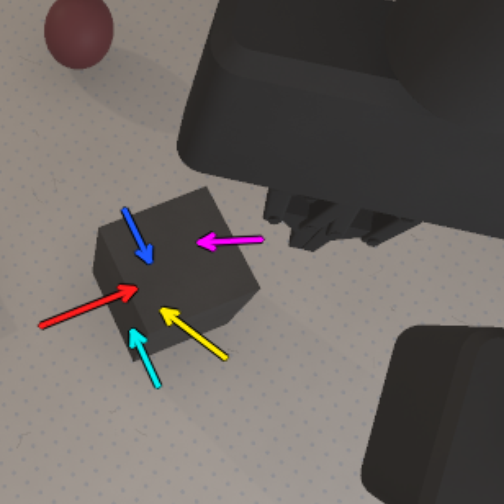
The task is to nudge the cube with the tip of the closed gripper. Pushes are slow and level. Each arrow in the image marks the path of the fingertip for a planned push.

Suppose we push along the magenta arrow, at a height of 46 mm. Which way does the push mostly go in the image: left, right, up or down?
left

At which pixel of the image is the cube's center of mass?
[167, 279]

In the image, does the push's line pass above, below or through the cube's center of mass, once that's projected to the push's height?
Above it

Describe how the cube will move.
It slides, and turns counterclockwise by about 30° (seen from above).
